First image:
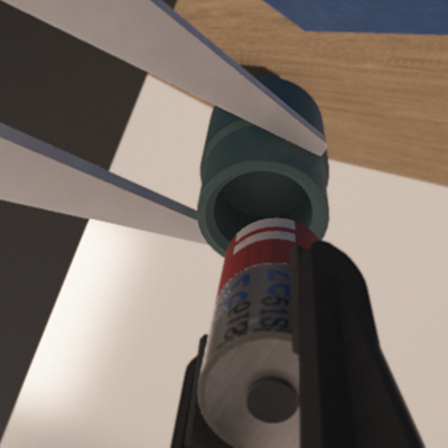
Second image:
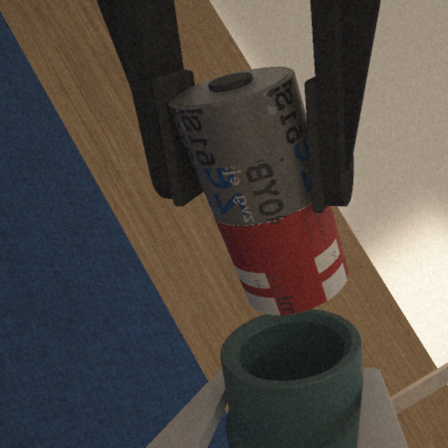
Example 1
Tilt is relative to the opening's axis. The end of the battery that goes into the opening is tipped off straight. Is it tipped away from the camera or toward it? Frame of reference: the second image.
away
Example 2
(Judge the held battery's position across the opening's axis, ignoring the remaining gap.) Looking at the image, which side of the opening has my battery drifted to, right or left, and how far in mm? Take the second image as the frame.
Right, 3.0 mm
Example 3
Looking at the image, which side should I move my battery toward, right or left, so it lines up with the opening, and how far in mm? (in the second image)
Left, 3.0 mm
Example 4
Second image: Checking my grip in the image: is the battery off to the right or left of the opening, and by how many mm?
Right, 3.0 mm
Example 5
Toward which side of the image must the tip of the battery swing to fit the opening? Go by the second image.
Left
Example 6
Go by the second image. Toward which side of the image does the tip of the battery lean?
Right
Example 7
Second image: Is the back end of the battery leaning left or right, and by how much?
Left, 12°
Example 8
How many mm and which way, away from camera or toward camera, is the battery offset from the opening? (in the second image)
4.9 mm away from the camera.
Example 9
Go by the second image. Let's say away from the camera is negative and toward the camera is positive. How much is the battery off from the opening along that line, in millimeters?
-4.9 mm
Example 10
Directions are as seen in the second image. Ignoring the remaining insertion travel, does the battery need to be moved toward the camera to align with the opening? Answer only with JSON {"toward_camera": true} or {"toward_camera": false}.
{"toward_camera": true}
